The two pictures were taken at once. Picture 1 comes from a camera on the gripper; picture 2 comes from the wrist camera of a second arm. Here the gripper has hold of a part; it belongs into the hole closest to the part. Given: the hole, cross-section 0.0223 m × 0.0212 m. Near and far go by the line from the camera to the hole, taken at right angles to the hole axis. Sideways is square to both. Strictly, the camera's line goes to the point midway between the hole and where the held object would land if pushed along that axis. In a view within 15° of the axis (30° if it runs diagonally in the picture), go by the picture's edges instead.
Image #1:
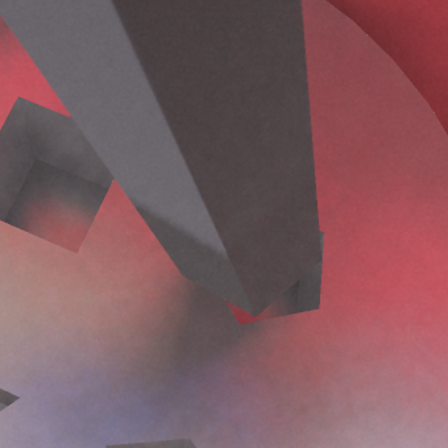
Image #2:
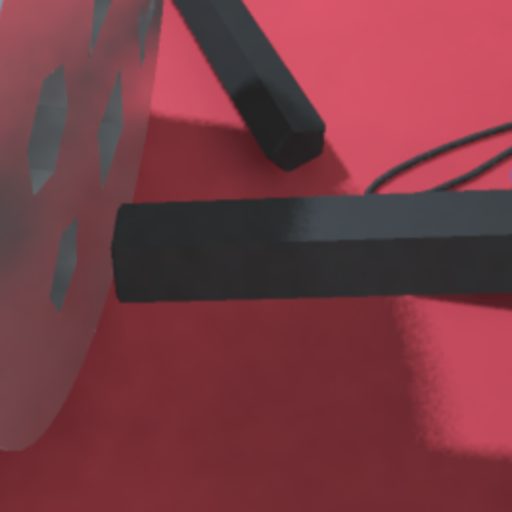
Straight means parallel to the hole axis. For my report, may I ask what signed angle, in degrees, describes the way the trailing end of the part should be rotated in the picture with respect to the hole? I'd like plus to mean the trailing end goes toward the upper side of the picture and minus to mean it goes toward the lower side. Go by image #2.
-11°
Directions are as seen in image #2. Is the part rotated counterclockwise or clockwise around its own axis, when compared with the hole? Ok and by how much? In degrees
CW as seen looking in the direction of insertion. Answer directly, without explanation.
counterclockwise, 28°
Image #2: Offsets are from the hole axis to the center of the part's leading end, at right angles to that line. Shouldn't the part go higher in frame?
No
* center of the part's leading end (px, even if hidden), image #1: (249, 248)
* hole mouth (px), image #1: (266, 264)
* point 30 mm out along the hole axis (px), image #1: (290, 204)
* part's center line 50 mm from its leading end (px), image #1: (210, 139)
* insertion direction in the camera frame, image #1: [0.08, 0.28, 0.96]
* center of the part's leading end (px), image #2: (119, 254)
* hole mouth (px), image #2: (65, 264)
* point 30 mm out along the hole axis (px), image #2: (192, 286)
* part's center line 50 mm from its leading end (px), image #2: (336, 247)
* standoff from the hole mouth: 12 mm
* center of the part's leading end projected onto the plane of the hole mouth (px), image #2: (68, 245)
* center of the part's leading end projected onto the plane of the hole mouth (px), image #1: (242, 269)
